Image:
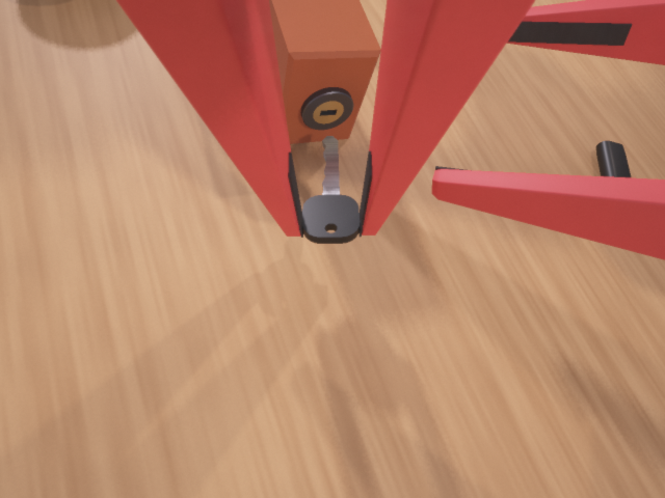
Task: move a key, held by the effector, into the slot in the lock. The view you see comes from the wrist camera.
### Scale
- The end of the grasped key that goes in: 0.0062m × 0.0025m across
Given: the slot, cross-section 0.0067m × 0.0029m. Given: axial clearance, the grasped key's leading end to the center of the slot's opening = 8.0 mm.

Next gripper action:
Tilt the key's rear end 11.2 degrees to the right and 17.7 degrees away from the viewer, pivoting on its tip. Turn it 10.6 degrees clockwise, as seen from its rear end. Move the key 2.7 mm to the right and 4.7 mm toward the viewer. Then guide it straight in.
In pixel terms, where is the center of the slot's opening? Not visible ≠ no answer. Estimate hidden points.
(328, 112)
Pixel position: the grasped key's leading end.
(329, 138)
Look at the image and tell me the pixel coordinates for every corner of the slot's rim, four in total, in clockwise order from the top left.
(320, 110), (337, 109), (335, 114), (319, 115)
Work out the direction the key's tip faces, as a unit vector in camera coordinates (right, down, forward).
[-0.01, -0.79, 0.61]
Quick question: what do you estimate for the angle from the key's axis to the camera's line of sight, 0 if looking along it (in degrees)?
38.0
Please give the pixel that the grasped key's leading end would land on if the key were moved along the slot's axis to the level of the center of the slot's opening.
(324, 122)
